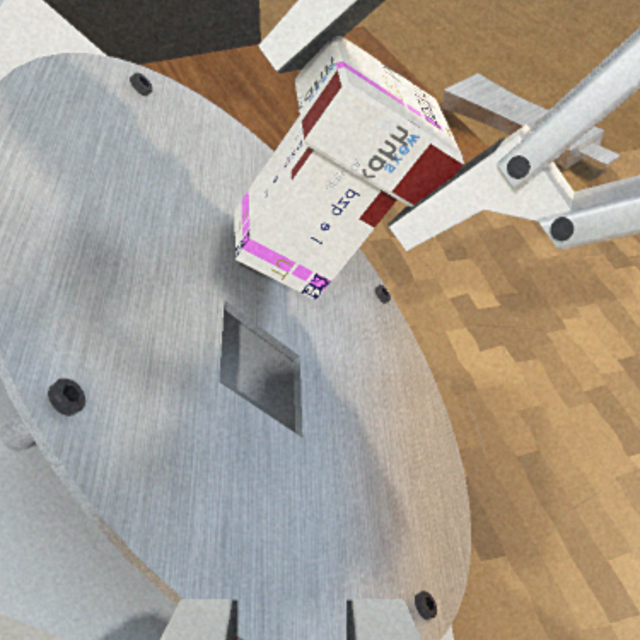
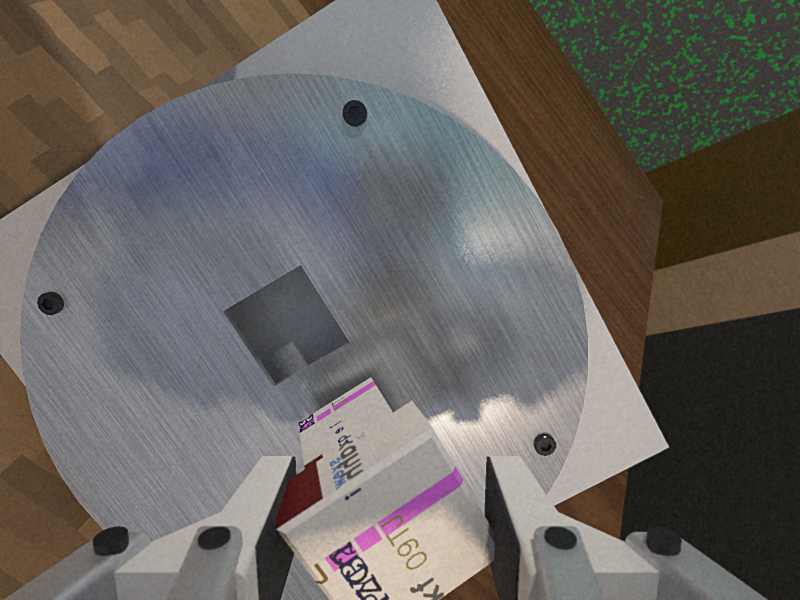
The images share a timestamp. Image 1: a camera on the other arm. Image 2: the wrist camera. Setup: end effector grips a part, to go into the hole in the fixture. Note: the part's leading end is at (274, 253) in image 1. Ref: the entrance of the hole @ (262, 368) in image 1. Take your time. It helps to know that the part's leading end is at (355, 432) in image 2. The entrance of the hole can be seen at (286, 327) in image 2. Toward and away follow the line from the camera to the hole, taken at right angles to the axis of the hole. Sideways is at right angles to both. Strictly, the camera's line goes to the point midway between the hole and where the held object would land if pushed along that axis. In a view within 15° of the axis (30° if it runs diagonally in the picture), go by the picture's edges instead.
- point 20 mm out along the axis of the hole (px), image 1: (332, 321)
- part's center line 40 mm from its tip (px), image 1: (374, 120)
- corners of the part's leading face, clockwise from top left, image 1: (234, 209), (309, 249), (316, 300), (235, 259)
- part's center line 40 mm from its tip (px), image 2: (390, 519)
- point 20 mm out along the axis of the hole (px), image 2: (267, 349)
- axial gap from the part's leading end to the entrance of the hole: 5.3 mm
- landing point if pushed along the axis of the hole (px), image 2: (357, 423)
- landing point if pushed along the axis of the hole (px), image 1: (258, 265)

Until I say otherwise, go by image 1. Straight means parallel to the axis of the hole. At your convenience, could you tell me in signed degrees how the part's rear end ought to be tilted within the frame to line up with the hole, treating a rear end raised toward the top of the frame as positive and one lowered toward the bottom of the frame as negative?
-14°

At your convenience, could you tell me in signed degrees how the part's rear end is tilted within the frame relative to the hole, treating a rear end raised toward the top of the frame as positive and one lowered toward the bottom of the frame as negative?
+14°

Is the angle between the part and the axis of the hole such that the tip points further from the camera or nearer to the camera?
further

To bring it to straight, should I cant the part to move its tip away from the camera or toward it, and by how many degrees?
Tip toward the camera, 2°

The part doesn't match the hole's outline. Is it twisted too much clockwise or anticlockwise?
clockwise

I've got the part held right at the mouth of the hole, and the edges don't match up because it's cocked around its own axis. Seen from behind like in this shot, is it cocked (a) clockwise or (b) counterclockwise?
a

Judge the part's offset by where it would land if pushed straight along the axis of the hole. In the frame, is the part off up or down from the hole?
up

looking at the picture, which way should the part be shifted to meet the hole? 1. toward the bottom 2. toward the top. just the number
1

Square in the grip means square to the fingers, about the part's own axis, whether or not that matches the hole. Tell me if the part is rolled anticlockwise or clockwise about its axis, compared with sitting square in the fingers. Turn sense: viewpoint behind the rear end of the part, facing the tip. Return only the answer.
anticlockwise

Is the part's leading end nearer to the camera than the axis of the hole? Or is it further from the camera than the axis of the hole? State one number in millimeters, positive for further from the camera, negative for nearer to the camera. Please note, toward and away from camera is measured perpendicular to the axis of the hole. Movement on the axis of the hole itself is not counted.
+26.6

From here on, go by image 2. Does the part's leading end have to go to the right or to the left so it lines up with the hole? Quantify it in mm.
left, 27.9 mm
